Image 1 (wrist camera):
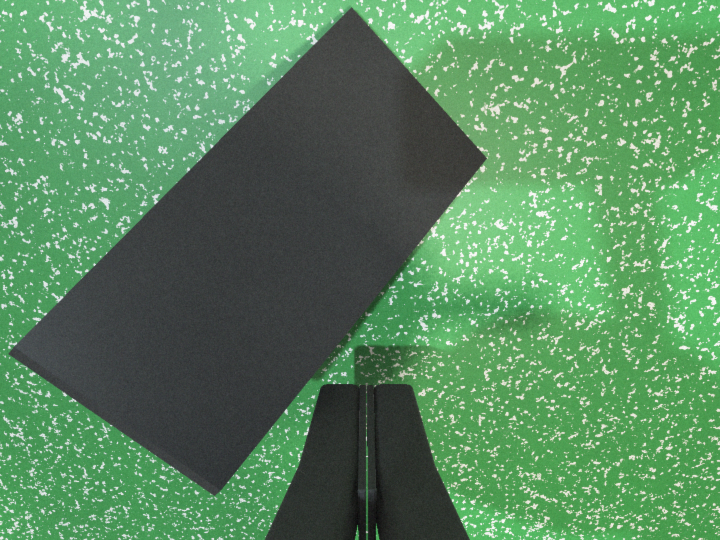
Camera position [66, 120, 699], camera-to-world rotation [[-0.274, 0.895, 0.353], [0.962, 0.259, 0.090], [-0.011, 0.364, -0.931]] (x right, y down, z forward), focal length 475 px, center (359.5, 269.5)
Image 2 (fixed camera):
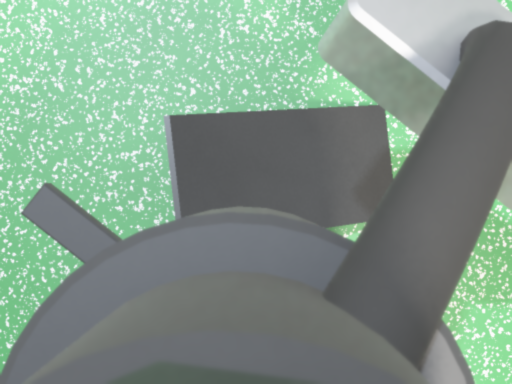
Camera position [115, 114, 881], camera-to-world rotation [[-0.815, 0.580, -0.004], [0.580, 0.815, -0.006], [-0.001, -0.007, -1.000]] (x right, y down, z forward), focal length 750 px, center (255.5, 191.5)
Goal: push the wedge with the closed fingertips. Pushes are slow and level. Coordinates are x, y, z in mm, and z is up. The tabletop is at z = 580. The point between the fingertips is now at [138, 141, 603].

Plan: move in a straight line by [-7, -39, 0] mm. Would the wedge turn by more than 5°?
Yes.

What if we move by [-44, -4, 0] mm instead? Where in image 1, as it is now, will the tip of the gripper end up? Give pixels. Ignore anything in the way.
[408, 245]

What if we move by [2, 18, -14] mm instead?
[427, 401]

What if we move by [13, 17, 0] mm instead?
[416, 469]

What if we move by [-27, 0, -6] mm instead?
[398, 307]

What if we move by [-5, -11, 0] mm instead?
[326, 387]

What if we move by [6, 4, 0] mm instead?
[373, 436]
